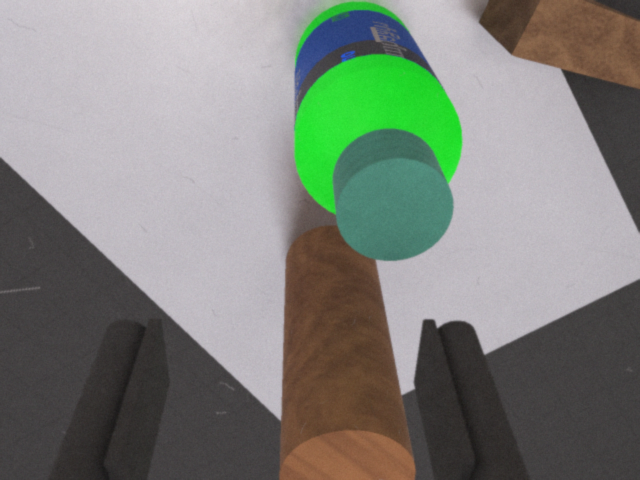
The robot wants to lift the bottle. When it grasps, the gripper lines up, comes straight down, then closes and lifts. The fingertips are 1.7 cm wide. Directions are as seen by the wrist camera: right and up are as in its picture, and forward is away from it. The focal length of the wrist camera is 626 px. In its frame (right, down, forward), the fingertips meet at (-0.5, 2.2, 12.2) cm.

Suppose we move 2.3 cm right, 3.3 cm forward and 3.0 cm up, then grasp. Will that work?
Yes.
